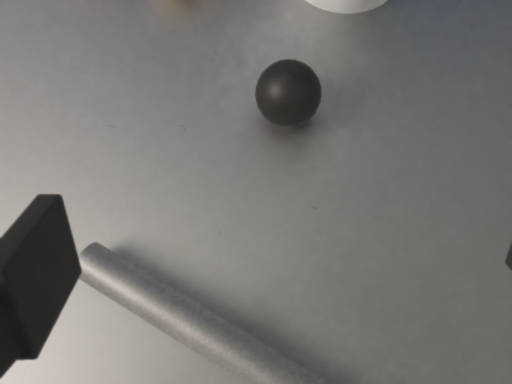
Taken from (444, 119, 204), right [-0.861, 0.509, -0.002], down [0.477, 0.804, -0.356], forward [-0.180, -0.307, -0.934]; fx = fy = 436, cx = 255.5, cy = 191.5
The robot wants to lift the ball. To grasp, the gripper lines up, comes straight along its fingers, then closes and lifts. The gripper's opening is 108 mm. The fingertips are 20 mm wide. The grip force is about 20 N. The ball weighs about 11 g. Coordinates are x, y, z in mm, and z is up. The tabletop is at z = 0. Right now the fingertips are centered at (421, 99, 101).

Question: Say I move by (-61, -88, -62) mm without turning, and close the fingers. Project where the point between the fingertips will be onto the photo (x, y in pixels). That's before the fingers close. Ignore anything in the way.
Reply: (292, 44)

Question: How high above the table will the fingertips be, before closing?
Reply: 39 mm

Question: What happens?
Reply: It slips out of the fingers as they lift.
